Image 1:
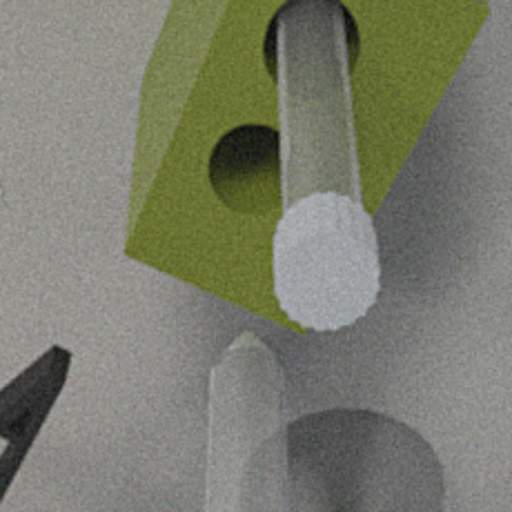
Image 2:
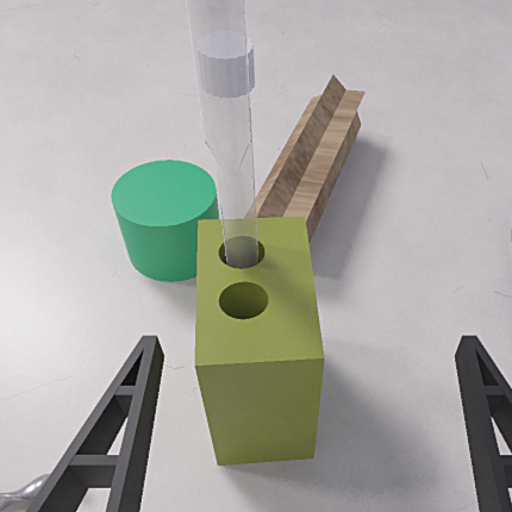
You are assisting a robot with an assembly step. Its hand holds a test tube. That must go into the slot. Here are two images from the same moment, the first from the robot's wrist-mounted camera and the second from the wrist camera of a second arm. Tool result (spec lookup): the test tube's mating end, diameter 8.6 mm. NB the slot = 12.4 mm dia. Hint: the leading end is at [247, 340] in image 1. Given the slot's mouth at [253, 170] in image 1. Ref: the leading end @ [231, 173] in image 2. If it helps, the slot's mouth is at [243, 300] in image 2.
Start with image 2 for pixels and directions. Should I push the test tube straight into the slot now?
Yes. It's lined up and straight, so push it straight in.
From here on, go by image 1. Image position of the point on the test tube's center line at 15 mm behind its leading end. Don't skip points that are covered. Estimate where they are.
[247, 417]
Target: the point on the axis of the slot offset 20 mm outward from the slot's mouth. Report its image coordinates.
[253, 249]
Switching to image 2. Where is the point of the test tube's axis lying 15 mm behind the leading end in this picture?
[224, 98]
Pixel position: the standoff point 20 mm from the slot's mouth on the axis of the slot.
[238, 239]
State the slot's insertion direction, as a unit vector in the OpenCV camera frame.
[-0.04, 0.58, 0.82]
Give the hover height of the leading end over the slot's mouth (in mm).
38.1
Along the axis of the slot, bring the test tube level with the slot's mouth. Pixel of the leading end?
[243, 303]
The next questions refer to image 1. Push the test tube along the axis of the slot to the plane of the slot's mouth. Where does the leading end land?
[247, 177]
